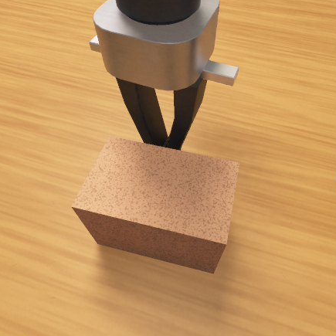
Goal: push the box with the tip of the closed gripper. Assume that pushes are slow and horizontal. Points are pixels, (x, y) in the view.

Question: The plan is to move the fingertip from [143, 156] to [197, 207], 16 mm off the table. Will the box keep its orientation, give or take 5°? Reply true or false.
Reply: false
